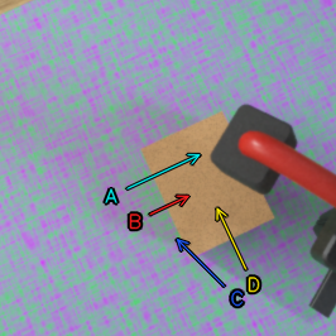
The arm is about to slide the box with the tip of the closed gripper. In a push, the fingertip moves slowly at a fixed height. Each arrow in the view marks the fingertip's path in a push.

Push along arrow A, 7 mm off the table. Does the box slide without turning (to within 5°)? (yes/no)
no
